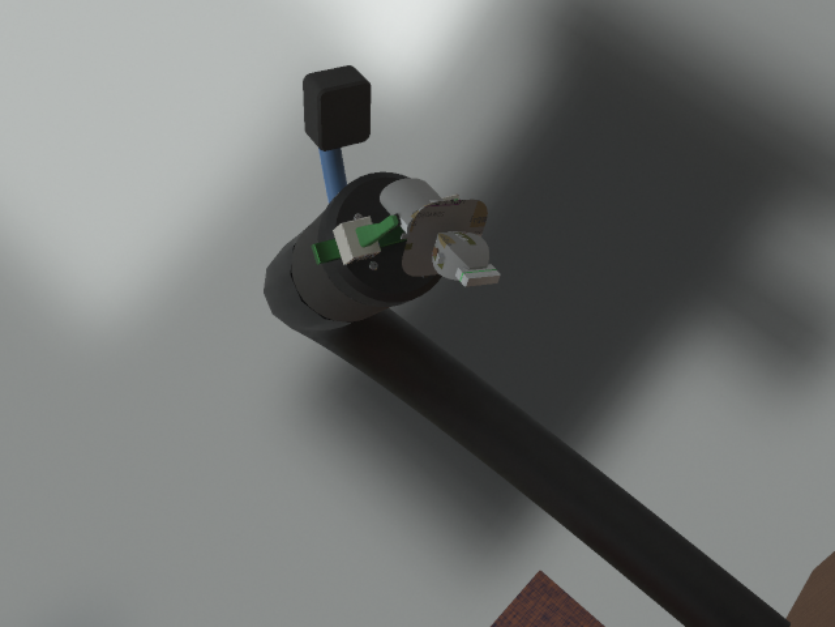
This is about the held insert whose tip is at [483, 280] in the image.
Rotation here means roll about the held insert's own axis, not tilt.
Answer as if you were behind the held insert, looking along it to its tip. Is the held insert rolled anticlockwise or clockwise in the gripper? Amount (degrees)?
12 deg anticlockwise
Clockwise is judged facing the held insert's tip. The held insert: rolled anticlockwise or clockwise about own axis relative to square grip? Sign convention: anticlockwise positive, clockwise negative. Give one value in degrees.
-12
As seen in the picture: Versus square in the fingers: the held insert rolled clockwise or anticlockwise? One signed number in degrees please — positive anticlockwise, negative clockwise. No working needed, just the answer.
-12
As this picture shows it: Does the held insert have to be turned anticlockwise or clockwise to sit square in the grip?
anticlockwise
